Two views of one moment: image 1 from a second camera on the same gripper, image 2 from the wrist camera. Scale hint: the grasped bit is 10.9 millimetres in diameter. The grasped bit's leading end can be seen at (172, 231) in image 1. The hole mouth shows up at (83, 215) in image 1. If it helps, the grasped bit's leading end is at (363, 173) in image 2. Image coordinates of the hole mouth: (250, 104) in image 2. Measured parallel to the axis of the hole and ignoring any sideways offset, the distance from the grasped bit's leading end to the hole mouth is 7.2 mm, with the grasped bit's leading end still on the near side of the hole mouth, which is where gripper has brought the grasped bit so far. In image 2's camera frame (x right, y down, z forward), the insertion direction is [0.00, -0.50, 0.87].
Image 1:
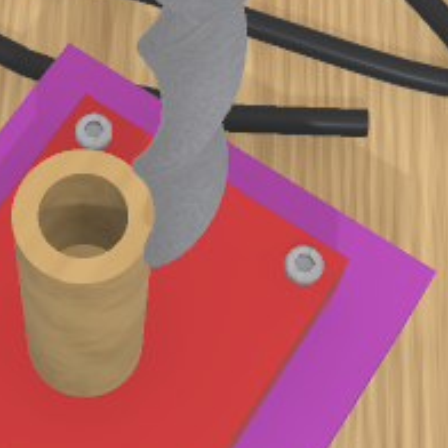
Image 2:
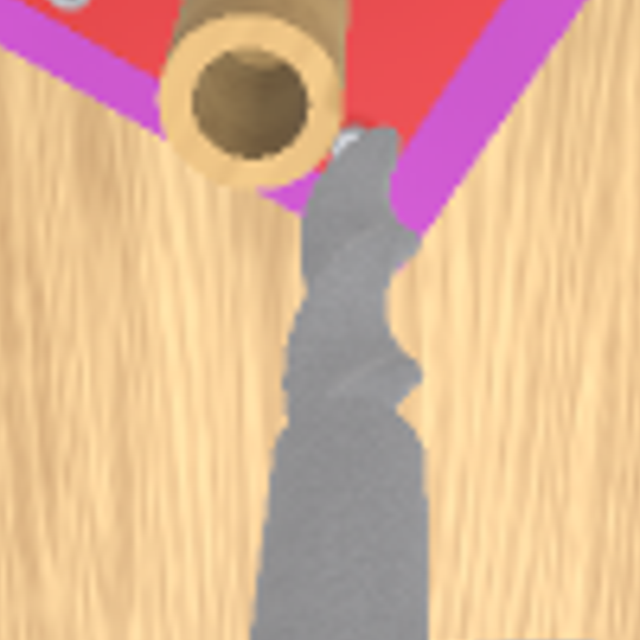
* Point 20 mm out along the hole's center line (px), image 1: (82, 154)
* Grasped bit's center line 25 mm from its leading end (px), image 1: (181, 142)
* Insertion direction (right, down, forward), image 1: [-0.02, 0.43, 0.90]
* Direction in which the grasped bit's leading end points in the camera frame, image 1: [-0.01, 0.47, 0.88]
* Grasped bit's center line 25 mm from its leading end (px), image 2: (358, 271)
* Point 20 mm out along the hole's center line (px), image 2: (237, 182)
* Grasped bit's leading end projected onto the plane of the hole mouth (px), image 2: (364, 145)
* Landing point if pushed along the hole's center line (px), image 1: (170, 251)
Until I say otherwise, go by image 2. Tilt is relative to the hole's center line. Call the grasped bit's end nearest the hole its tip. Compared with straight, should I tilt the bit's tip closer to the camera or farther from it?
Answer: Closer to the camera.
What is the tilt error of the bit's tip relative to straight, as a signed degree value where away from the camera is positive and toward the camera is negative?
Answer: +3°
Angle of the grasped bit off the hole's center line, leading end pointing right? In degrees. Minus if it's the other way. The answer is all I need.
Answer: 1
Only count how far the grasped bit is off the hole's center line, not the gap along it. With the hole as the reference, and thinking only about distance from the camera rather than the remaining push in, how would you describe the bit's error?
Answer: Further from the camera than the target
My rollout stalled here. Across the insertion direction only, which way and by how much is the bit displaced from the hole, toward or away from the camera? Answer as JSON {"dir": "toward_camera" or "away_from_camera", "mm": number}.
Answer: {"dir": "away_from_camera", "mm": 3}
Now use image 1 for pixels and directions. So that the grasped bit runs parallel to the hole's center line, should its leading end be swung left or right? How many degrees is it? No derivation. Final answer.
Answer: 0°
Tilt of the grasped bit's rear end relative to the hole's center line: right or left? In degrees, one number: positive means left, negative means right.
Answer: 0
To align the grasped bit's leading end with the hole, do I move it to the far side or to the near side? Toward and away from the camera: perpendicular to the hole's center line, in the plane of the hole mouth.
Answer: Far side
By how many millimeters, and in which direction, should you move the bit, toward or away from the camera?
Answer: 4 mm away from the camera
